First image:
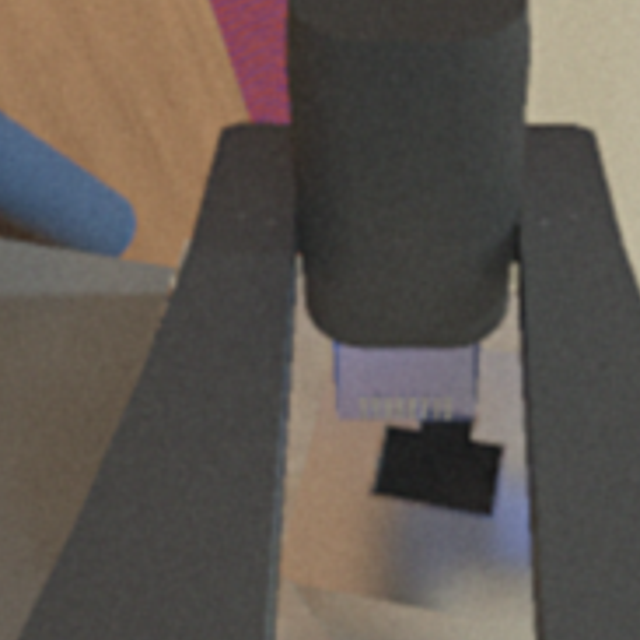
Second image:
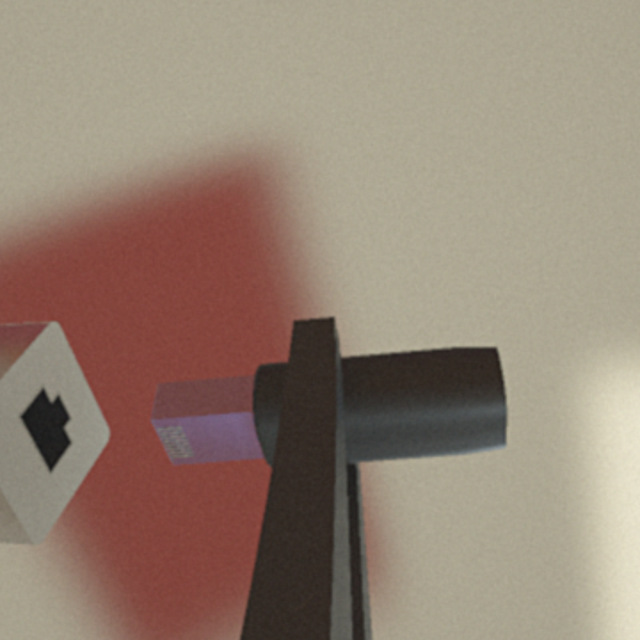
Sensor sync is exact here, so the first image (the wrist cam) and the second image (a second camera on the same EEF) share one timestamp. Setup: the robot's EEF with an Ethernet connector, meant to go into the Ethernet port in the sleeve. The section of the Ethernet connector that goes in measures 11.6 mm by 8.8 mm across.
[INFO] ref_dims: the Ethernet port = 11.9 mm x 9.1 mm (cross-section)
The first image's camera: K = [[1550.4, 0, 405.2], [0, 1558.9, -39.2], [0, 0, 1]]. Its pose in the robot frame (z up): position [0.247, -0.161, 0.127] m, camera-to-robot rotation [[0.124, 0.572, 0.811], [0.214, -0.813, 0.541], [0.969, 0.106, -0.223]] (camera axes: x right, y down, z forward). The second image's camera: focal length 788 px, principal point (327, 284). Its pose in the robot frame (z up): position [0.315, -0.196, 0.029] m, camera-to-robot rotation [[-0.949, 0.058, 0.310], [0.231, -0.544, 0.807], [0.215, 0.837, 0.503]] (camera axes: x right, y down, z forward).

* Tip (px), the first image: (406, 386)
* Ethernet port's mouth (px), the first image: (437, 469)
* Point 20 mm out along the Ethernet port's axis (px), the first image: (413, 397)
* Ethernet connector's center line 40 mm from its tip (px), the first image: (407, 75)
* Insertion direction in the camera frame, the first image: [0.12, 0.57, 0.81]
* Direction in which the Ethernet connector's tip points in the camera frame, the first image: [0.00, 0.71, 0.70]
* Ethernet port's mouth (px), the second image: (46, 430)
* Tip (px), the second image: (165, 424)
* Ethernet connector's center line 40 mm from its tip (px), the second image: (433, 403)
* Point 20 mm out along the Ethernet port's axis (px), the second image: (158, 430)
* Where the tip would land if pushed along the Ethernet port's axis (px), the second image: (47, 425)
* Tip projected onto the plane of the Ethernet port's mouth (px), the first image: (433, 463)

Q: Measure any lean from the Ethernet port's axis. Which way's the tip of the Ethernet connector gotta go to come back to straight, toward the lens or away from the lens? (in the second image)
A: Away

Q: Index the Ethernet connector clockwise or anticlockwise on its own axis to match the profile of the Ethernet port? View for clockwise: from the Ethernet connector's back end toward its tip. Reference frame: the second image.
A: Clockwise

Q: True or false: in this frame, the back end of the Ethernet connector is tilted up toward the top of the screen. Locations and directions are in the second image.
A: True

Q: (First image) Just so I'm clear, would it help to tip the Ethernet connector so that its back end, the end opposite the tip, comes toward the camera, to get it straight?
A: Yes

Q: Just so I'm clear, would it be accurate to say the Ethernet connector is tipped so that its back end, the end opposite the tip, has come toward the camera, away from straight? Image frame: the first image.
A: No
